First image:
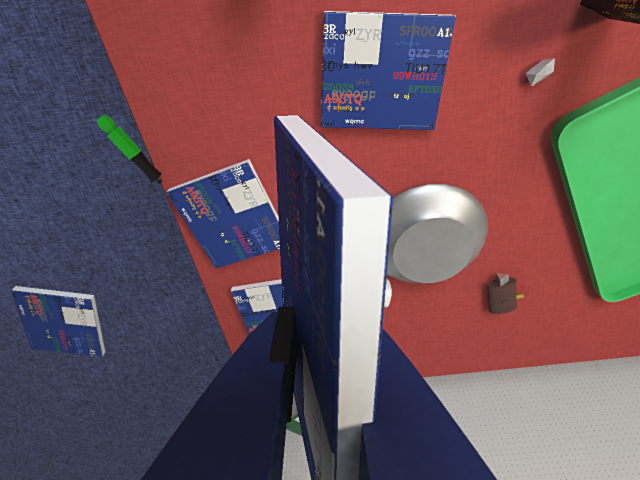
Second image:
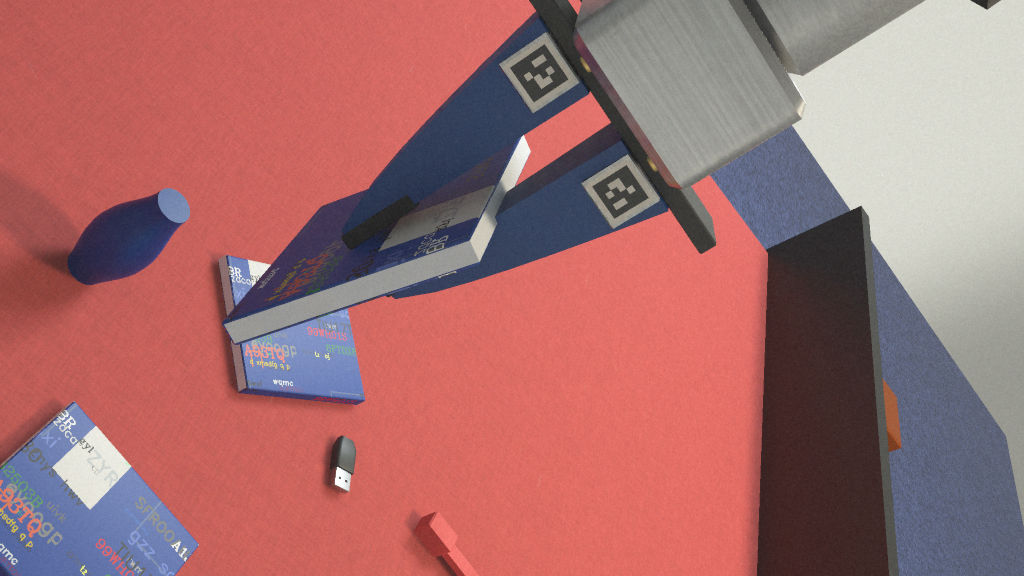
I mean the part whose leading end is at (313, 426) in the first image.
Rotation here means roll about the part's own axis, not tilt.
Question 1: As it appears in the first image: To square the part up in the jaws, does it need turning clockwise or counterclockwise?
Clockwise
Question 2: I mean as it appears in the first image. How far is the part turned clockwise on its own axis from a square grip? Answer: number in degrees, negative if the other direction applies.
-12
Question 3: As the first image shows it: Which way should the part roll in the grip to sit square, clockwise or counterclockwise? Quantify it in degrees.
Clockwise, 12°
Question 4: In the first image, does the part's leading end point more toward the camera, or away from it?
Away
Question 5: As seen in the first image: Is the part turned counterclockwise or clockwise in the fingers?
Counterclockwise
